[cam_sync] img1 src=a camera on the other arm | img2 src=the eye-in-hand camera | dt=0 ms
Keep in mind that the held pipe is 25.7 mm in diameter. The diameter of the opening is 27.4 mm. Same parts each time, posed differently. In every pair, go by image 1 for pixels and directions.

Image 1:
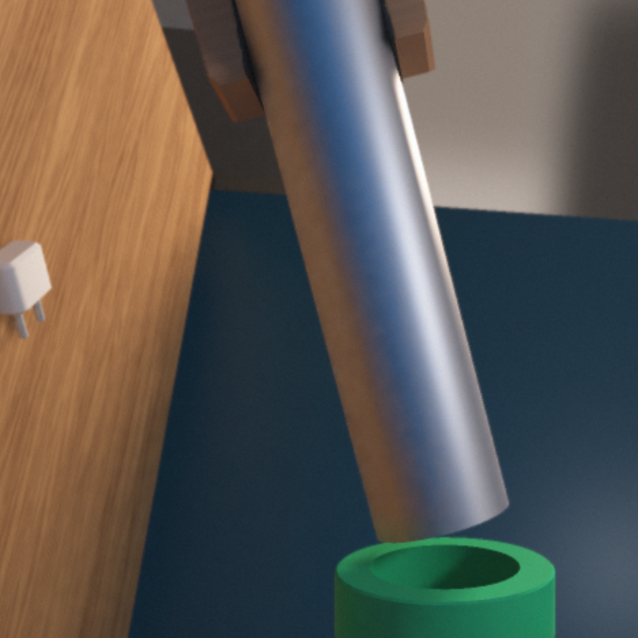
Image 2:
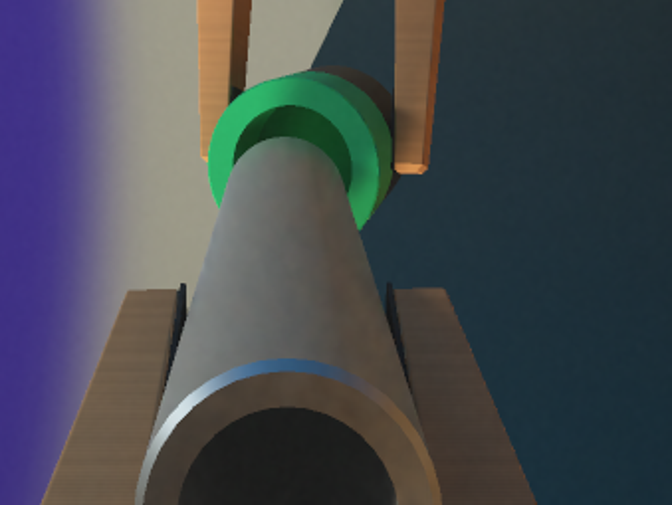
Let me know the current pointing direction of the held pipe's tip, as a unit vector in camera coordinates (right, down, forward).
[0.25, 0.97, 0.03]

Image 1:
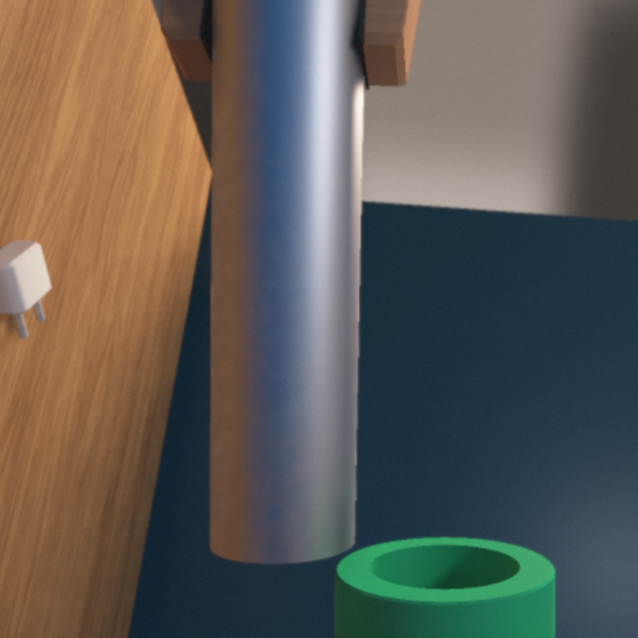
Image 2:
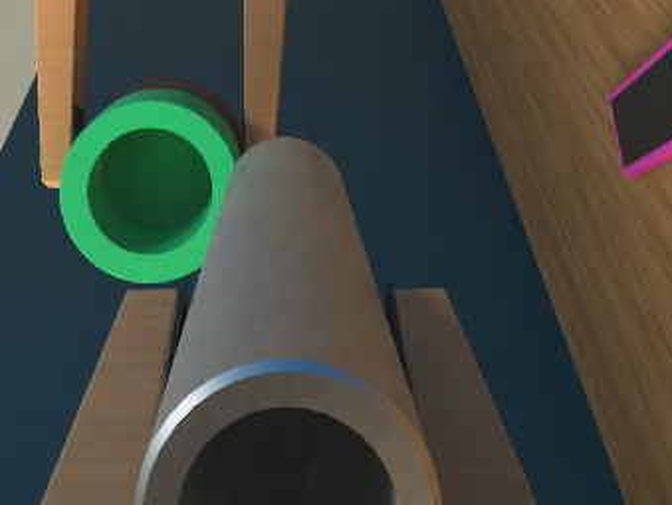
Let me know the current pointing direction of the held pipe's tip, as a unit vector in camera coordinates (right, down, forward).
[-0.03, 1.00, 0.06]

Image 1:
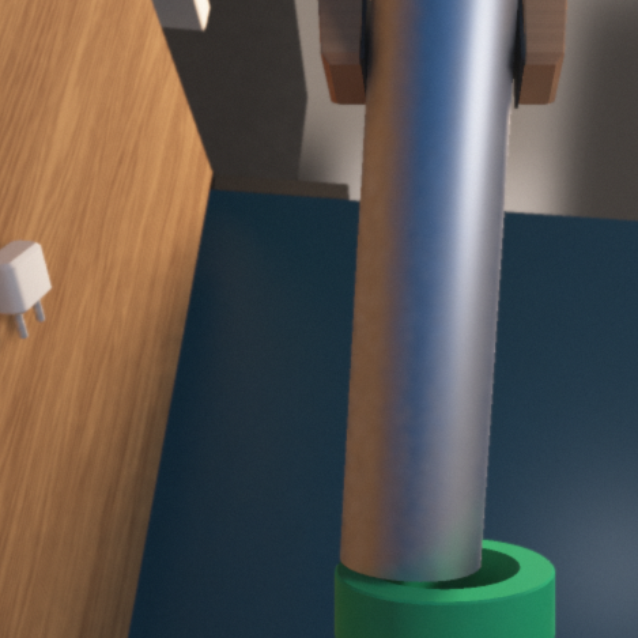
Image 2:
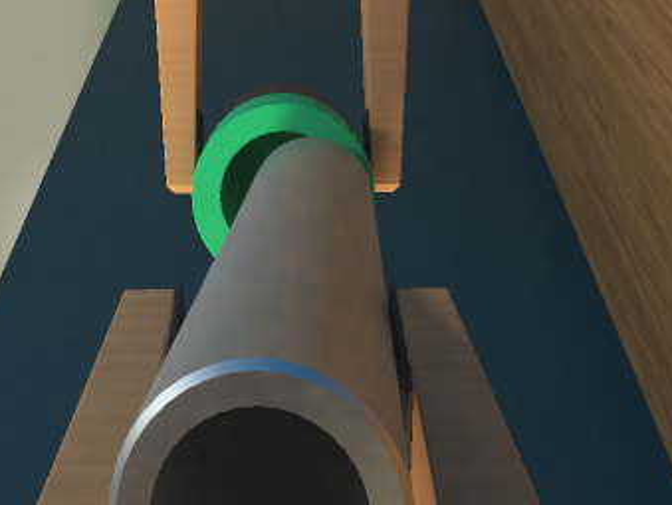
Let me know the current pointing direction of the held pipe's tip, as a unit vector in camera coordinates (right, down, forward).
[-0.06, 1.00, 0.04]
